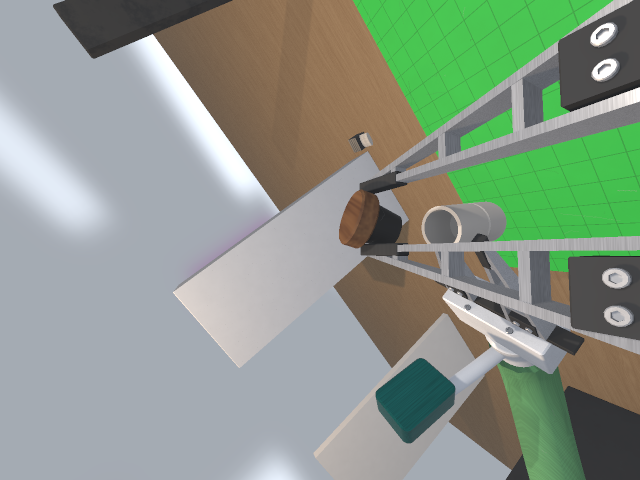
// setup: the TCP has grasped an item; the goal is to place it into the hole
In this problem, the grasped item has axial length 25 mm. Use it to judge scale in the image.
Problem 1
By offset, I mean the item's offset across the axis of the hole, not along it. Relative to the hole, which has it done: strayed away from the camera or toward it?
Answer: away
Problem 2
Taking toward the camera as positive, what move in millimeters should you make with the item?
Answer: 6 mm
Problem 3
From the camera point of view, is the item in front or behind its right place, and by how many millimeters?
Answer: Behind, 6 mm
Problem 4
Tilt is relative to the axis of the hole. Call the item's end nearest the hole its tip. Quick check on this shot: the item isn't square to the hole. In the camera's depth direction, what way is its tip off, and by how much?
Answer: Toward the camera, 15°
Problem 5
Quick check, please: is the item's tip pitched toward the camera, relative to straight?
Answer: Yes
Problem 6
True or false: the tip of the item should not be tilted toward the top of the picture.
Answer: False
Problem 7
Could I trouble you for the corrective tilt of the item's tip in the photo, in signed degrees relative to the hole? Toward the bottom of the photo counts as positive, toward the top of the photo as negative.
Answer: -25°
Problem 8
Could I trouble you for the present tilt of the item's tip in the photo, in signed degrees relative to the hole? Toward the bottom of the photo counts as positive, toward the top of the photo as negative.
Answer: +25°
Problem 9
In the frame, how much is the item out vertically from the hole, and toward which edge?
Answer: 2 mm, toward the top edge
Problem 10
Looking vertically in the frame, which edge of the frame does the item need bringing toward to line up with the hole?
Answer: The bottom edge
